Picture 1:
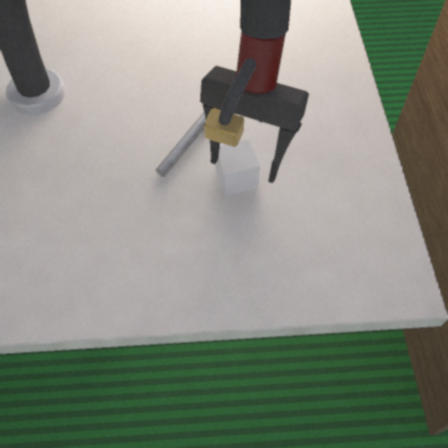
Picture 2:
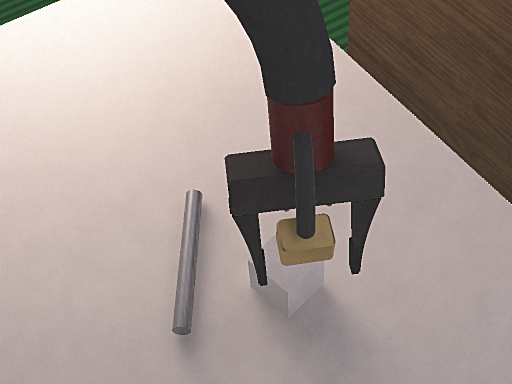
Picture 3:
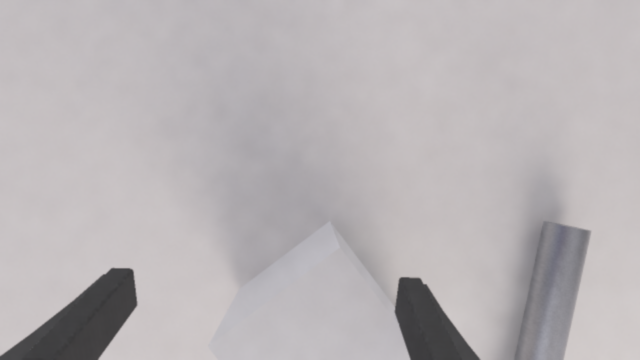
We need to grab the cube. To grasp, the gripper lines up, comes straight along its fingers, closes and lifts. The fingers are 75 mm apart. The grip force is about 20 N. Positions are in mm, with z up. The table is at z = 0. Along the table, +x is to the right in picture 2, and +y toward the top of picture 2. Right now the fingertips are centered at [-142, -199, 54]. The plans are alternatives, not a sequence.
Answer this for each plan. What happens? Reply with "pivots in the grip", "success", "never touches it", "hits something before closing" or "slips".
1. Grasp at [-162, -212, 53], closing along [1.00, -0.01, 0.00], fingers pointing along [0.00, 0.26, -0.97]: never touches it
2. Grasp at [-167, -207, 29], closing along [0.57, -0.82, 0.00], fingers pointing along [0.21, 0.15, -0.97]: hits something before closing
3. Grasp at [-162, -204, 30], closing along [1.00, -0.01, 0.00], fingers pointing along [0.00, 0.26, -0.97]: slips
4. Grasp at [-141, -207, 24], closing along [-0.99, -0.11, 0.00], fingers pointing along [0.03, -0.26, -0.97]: slips
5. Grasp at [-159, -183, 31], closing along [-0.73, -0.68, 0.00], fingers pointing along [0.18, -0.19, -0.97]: success
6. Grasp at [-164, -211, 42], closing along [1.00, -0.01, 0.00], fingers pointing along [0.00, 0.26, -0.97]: slips
